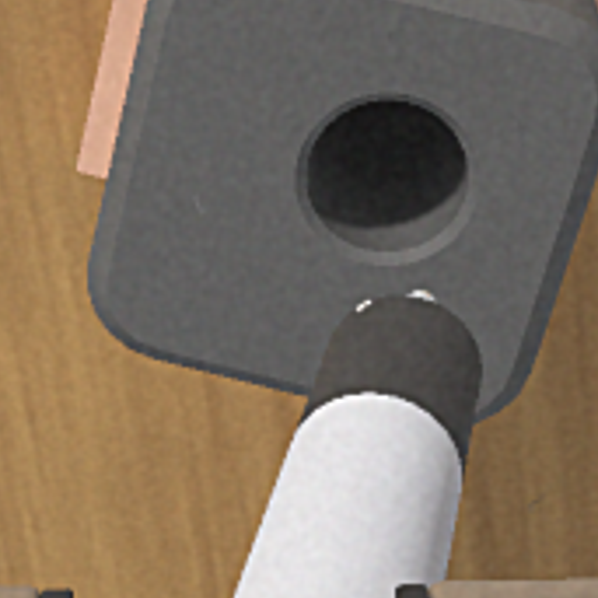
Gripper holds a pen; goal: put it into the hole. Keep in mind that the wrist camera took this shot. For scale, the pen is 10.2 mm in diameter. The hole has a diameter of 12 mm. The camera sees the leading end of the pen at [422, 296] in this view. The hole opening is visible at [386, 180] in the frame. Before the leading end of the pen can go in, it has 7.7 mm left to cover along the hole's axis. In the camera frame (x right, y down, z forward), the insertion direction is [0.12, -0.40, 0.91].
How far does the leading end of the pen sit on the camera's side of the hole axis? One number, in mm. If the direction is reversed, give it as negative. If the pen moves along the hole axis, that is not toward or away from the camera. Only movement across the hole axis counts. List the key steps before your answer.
Leading end at [422, 296], hole at [386, 180]
Gap along the axis ≈ 7.7 mm
Pushed straight in, it lands at [421, 255]
Its miss has a component of 75.0 px farther from the camera
Scale that way ≈ 12.63 px/mm
Offset = 75.0 / 12.63 = 5.9 mm
Final answer: -5.9
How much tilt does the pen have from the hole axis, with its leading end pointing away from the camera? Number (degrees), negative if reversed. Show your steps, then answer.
Leading end at [422, 296]
30 mm back along its center line: [371, 481]
If it were straight, that would be at [429, 502]
The difference has a component of 19.4 px closer to the camera
At about 15.25 px/mm, that's 19.4 / 15.25 = 1.3 mm
Its rear end leans asin(1.3 / 30) = 2° that way, so its leading end points farther from the camera
Final answer: 2
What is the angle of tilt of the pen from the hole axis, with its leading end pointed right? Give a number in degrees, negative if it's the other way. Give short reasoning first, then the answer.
Leading end at [422, 296]
30 mm back along its center line: [371, 481]
If it were straight, that would be at [429, 502]
The difference has a component of 57.5 px left
At about 17.48 px/mm, that's 57.5 / 17.48 = 3.3 mm
Its rear end leans asin(3.3 / 30) = 6° that way, so its leading end points right
Final answer: 6
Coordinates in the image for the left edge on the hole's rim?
[305, 182]
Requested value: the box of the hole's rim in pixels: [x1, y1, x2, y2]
[306, 103, 468, 255]
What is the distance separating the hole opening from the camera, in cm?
15.1 cm
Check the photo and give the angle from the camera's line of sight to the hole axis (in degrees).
20
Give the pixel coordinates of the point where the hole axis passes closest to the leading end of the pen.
[386, 218]
